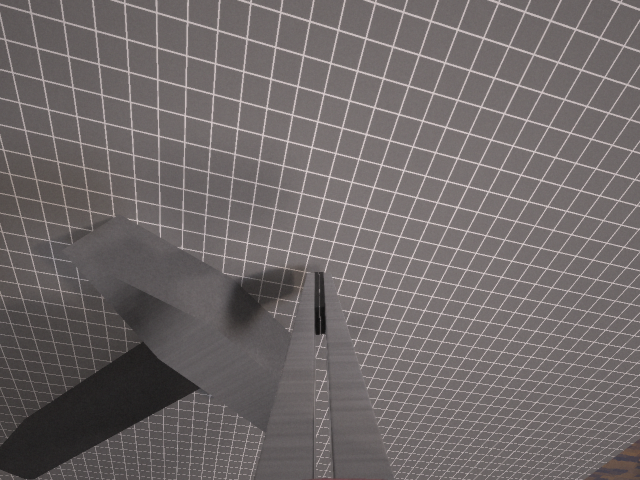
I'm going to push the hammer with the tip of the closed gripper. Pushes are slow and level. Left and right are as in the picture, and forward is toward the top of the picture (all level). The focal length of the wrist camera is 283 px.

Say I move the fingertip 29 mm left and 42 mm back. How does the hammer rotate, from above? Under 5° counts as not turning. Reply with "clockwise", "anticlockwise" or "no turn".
clockwise
